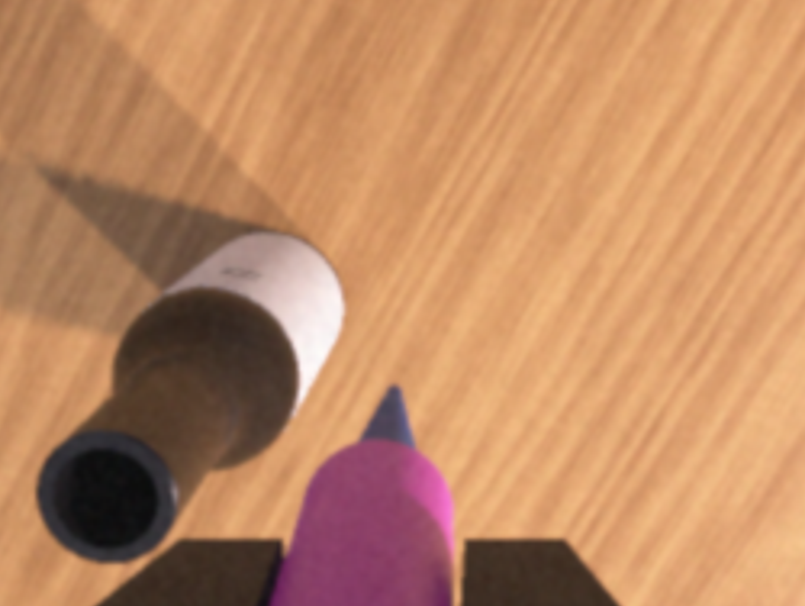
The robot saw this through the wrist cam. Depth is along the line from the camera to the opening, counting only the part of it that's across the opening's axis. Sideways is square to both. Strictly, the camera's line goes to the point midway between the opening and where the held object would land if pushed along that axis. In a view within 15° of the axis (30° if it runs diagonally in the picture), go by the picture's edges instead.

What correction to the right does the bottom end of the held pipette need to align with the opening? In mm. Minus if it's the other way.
-22.6
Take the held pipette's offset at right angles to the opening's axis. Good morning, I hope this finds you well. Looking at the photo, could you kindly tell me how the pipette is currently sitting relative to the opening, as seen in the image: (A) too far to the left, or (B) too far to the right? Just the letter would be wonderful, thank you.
B
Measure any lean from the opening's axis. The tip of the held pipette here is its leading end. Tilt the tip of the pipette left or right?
Right
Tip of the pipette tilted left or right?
Left
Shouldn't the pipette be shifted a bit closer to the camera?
No
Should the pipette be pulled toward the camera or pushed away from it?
pushed
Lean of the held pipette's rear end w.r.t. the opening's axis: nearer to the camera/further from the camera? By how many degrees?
nearer, 1.2°
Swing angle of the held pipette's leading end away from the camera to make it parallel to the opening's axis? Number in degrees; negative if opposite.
-1.2
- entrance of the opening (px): (105, 498)
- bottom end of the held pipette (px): (394, 391)
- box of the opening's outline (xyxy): [53, 448, 158, 548]
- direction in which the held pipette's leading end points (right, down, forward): [-0.04, -0.23, 0.97]
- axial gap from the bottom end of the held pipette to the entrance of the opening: 4.7 mm
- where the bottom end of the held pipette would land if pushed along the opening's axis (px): (397, 382)
